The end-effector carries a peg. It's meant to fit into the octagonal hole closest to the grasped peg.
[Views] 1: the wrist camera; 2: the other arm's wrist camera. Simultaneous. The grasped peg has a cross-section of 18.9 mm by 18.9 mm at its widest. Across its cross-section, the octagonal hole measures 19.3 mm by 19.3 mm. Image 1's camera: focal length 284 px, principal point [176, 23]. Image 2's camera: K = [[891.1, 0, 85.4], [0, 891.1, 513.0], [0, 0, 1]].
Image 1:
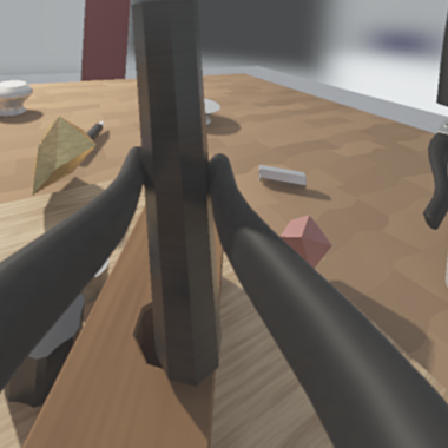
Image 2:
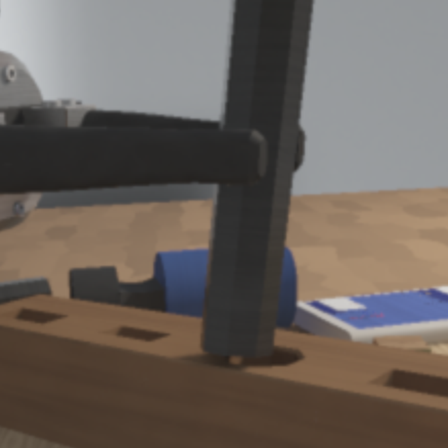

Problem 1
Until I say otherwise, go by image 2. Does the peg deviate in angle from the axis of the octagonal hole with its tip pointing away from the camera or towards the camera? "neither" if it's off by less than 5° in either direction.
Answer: towards

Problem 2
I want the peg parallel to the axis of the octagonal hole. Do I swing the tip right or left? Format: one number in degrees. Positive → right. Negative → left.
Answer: 5

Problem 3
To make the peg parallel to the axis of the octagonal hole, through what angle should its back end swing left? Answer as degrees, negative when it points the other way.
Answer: 5

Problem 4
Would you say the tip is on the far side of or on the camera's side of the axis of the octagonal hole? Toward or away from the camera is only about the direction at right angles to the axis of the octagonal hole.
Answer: camera's side

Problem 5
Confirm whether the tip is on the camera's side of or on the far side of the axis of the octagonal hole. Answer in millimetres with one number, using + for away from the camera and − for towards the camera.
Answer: -3.8

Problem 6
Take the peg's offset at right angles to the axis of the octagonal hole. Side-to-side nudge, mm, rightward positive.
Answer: 7.9 mm
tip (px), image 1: [189, 344]
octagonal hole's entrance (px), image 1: [168, 329]
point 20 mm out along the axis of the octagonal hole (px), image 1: [172, 270]
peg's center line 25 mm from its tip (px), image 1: [183, 262]
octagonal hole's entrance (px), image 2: [264, 355]
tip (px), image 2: [235, 350]
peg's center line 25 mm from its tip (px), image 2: [245, 256]
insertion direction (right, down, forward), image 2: [0.06, 0.90, 0.43]
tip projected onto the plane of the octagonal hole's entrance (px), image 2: [235, 359]
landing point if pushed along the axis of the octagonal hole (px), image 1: [188, 352]

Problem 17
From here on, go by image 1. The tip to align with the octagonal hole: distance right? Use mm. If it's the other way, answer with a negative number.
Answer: -6.9
